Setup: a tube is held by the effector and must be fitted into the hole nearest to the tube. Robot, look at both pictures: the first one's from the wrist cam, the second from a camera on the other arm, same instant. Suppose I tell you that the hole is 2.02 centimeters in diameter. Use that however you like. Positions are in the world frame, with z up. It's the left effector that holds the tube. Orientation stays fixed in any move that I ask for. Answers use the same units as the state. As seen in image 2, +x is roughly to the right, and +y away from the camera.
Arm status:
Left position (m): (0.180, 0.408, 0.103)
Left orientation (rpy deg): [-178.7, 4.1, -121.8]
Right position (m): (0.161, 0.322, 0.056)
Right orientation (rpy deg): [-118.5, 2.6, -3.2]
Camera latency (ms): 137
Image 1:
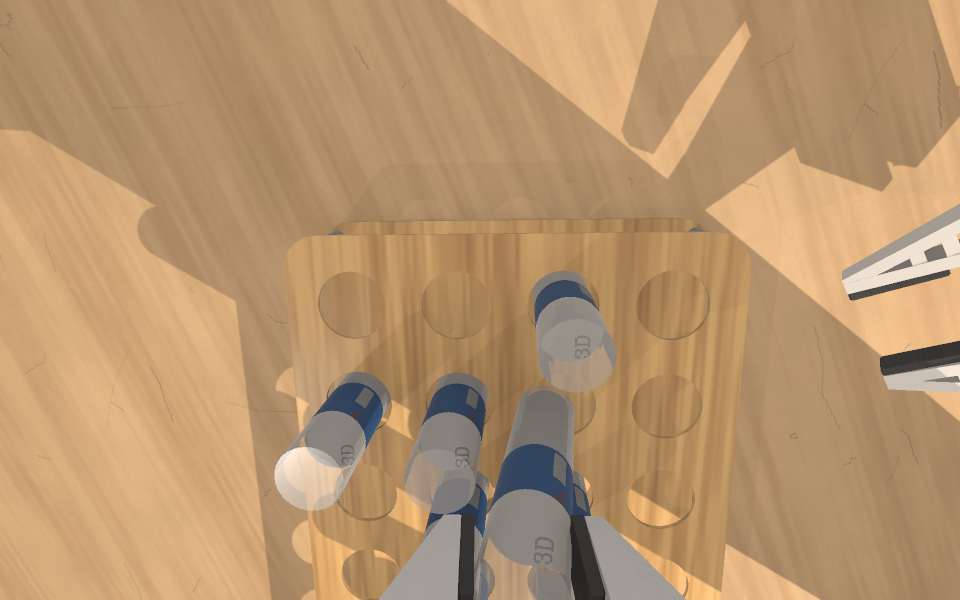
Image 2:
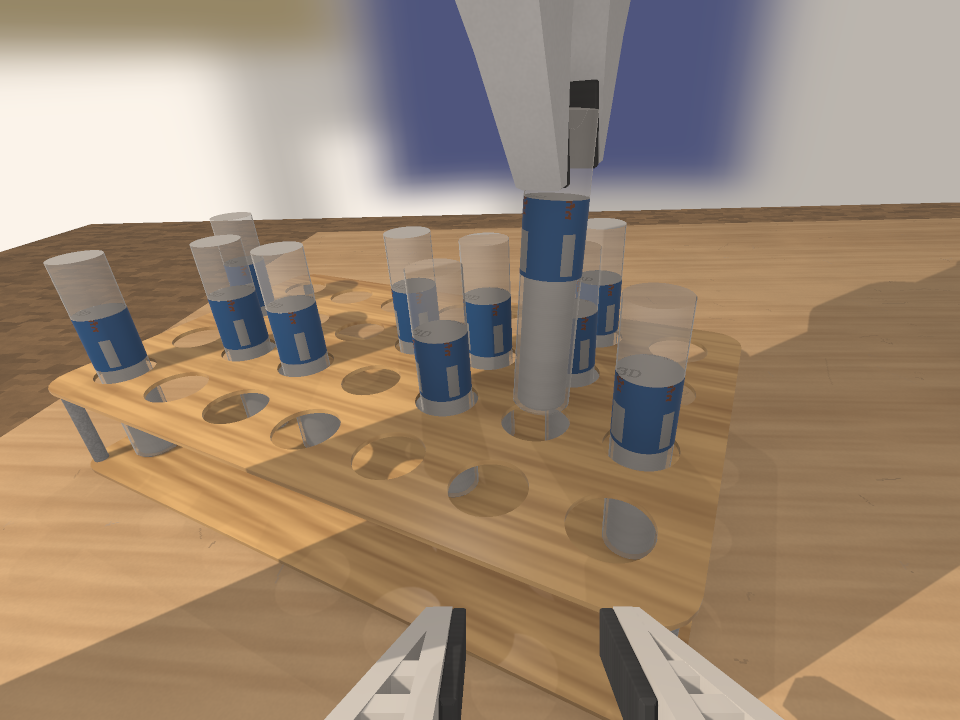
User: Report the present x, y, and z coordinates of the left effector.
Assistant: (0.180, 0.408, 0.103)

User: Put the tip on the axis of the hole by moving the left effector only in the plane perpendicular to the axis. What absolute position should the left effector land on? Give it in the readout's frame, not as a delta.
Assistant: (0.178, 0.404, 0.103)

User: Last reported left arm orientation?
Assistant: [-178.7, 4.1, -121.8]
